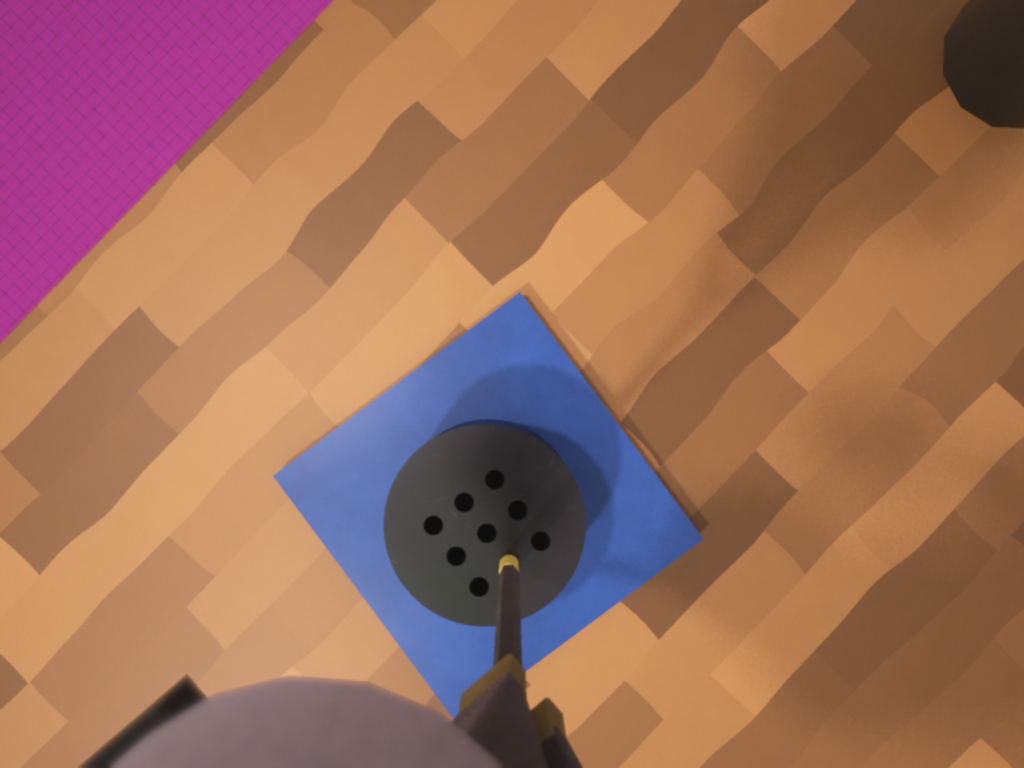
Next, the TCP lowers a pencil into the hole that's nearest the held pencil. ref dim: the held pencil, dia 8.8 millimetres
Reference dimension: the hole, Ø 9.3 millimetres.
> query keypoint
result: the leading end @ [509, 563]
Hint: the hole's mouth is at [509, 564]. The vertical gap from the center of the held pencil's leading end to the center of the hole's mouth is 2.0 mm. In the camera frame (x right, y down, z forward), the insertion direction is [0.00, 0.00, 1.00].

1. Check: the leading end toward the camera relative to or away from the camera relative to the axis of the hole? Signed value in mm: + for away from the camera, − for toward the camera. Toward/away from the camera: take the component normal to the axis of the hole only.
-0.7
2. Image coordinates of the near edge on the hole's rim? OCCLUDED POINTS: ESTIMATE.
[509, 554]
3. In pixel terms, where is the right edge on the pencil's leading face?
[516, 563]
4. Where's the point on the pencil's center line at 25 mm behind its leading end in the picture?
[508, 580]
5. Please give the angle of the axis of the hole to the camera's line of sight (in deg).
16
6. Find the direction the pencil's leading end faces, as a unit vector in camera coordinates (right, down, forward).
[0.00, 0.00, 1.00]
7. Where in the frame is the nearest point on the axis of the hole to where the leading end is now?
[509, 565]
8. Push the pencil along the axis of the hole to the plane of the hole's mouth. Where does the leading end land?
[509, 562]
